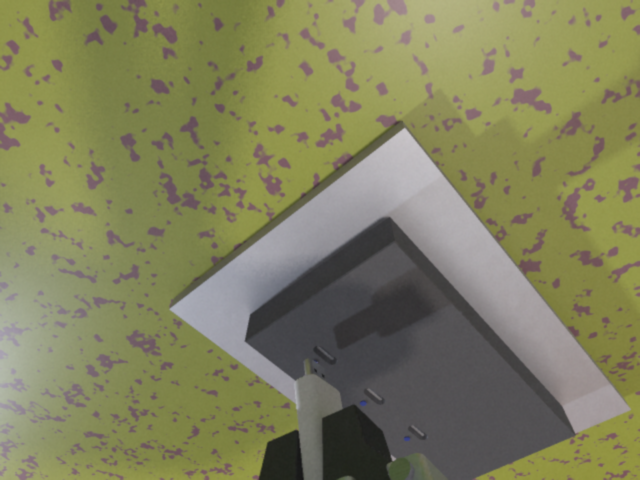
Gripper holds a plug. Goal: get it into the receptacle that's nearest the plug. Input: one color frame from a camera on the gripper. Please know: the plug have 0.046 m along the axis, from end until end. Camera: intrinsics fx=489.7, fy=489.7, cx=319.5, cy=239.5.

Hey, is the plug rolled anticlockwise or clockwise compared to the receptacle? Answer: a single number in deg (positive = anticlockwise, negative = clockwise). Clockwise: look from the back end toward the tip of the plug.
-6
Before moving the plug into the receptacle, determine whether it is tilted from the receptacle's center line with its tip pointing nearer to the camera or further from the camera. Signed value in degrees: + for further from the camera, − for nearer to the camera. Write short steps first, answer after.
If it were straight, the plug would be seen about 47° from end-on
It's seen about 57° from end-on
Its back end leans 57 - 47 = 10° further from the camera, so its tip points nearer to the camera
So: -10
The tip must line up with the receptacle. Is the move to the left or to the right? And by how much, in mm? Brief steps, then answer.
Tip at [314, 364], receptacle at [325, 355]
Gap along the axis ≈ 4.2 mm
Pushed straight in, it lands at [314, 353]
Its miss has a component of 10.8 px to the left
Scale that way ≈ 3.52 px/mm
Offset = 10.8 / 3.52 = 3.1 mm
So: 3.1 mm right
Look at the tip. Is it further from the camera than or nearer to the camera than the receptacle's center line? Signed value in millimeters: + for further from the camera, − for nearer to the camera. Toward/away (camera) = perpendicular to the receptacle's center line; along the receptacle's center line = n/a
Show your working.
Tip at [314, 364], receptacle at [325, 355]
Gap along the axis ≈ 4.2 mm
Pushed straight in, it lands at [314, 353]
Its miss has a component of 1.7 px nearer to the camera
Scale that way ≈ 2.51 px/mm
Offset = 1.7 / 2.51 = 0.7 mm
So: -0.7
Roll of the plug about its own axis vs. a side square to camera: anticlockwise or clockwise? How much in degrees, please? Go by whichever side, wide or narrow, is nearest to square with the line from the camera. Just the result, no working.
30 degrees anticlockwise
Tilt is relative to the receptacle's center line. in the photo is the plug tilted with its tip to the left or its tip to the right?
left
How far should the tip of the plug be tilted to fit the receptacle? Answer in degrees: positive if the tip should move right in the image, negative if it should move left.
+8°
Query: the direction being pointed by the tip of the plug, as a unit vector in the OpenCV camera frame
[-0.13, -0.67, 0.74]
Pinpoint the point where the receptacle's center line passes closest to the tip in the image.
[325, 366]
